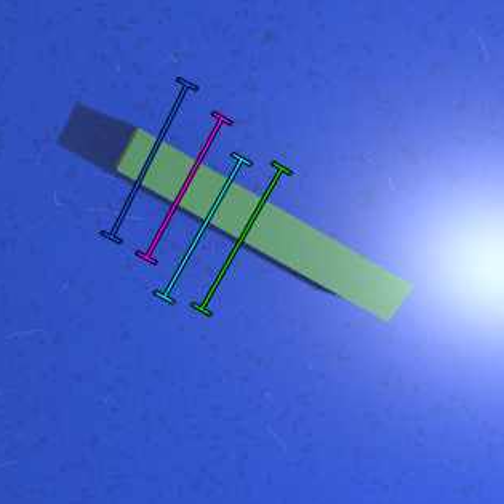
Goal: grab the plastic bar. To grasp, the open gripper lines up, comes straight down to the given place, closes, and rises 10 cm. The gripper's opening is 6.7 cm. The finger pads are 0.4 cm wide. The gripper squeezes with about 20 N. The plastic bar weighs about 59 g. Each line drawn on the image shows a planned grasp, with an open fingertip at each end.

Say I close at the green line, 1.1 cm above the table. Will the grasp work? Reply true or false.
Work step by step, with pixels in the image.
Open fingertips: (201, 309) and (281, 168)
Way in: clear.
The fingers overlap it by 1.8 cm from their tips.
Width at the pads: 1.7 cm
Once gripped, the pads press on it head-on.
Weight: about 59 g
Center of mass: (260, 223), 0.3 cm horizontally from the middle of where it's gripped
The pads can hold that.
Answer: true
